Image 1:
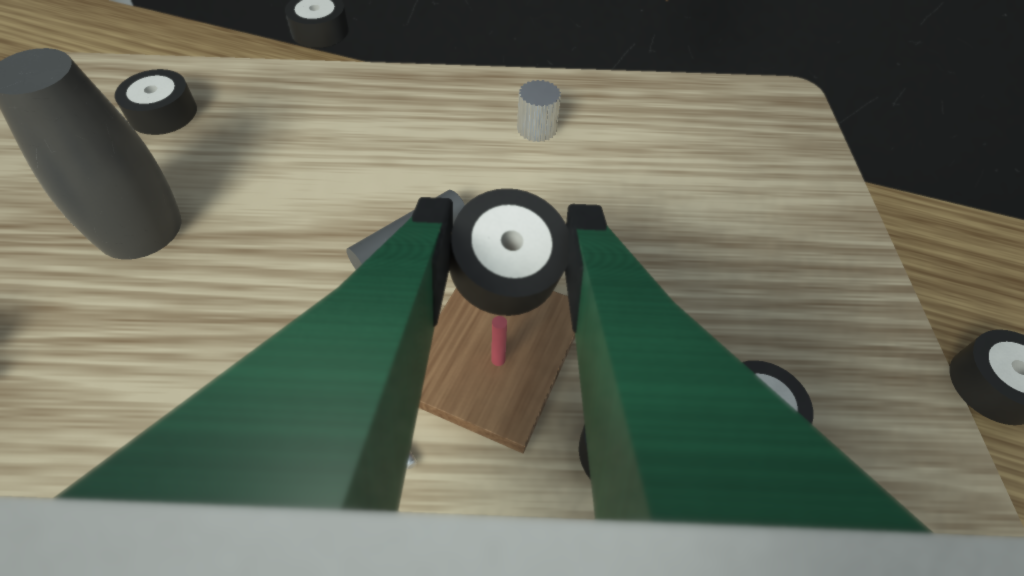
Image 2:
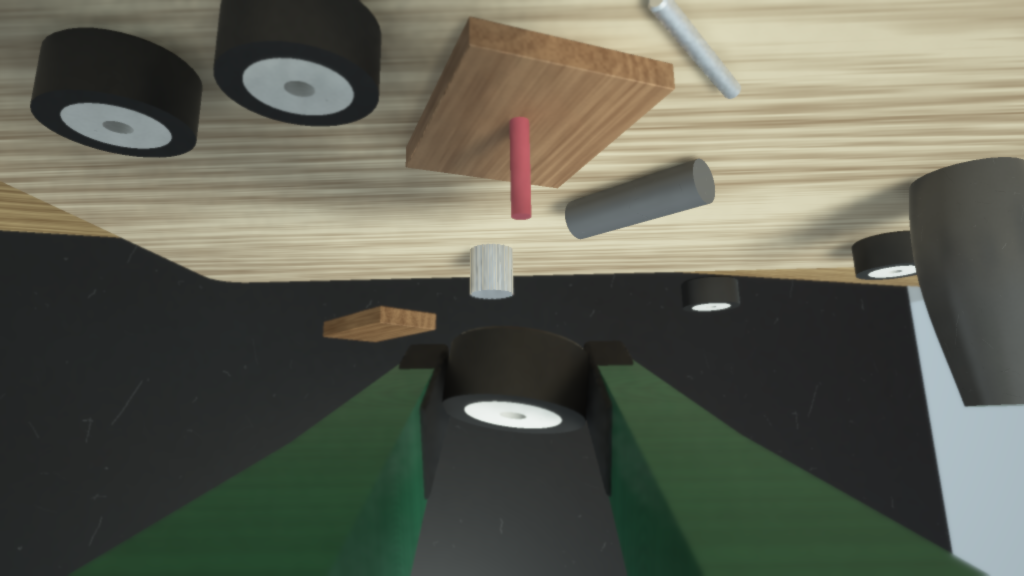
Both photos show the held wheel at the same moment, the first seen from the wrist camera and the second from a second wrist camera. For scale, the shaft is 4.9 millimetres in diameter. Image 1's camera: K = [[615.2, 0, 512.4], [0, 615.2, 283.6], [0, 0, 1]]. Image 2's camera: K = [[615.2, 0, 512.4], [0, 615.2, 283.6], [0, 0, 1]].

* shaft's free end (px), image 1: [499, 322]
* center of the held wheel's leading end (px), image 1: [504, 264]
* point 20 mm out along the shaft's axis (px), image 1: [500, 285]
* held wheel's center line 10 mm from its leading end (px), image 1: [509, 248]
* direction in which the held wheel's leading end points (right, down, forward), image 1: [-0.15, 0.39, 0.91]
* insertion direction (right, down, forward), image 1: [-0.03, 0.58, 0.81]
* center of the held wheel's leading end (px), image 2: [520, 351]
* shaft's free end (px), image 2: [521, 216]
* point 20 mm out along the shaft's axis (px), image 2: [522, 299]
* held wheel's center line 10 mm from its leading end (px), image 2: [515, 395]
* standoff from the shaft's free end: 3.22 cm
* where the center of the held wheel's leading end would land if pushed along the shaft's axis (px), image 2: [517, 214]
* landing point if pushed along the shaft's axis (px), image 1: [502, 325]
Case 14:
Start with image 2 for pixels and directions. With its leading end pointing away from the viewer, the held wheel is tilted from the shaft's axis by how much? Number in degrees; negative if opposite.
13
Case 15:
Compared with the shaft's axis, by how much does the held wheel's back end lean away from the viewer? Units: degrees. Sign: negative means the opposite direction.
-13
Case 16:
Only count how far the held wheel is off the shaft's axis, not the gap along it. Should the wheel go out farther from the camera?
Yes
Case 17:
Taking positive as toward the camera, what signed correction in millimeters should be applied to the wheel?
-1.4 mm
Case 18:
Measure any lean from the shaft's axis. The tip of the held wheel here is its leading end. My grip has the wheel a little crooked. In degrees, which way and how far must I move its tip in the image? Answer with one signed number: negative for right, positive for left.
7°
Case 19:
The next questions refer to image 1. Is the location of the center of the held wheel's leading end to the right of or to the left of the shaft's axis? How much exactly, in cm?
0.08 cm right
